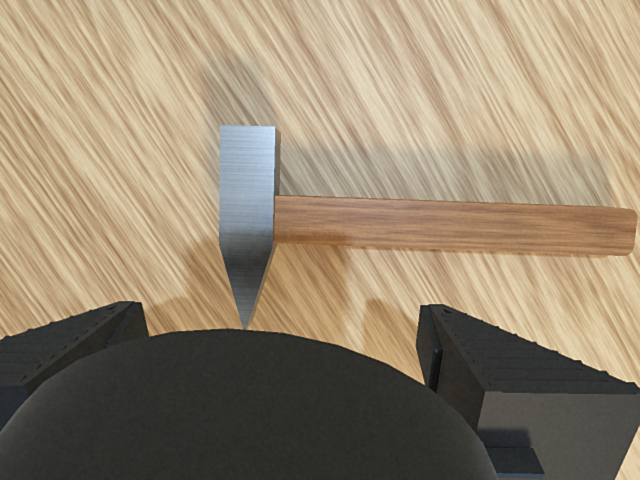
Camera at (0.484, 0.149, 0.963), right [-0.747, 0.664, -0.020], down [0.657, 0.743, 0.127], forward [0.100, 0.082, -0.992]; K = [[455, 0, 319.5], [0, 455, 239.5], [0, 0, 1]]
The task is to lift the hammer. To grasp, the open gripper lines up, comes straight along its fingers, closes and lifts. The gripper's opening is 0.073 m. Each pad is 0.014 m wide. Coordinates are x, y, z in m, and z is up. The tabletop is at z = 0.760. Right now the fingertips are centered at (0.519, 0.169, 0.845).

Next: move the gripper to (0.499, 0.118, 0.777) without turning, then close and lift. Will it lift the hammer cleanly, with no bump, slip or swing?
Yes.
